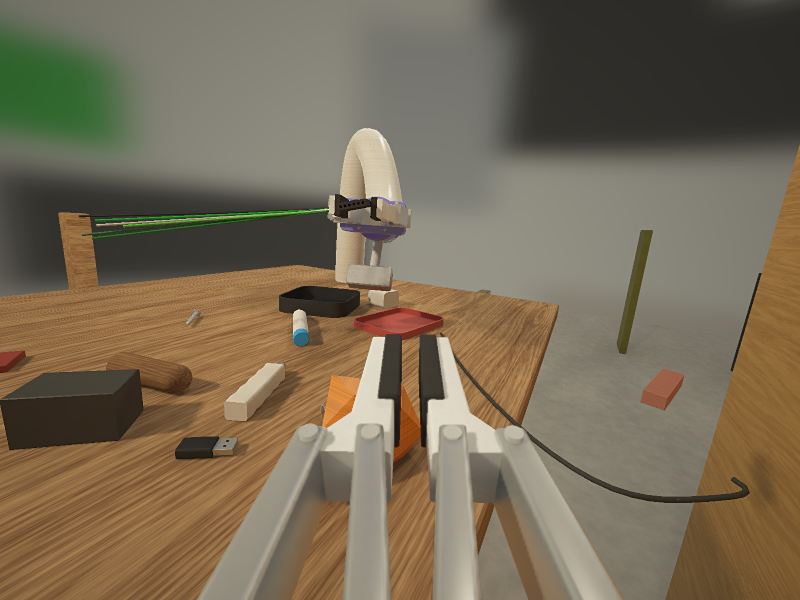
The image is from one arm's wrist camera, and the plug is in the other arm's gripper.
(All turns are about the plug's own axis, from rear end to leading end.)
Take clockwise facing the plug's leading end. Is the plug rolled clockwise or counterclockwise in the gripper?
Counterclockwise
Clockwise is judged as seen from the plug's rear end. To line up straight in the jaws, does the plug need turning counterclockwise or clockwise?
Counterclockwise
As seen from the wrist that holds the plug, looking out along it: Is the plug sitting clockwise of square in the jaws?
Yes
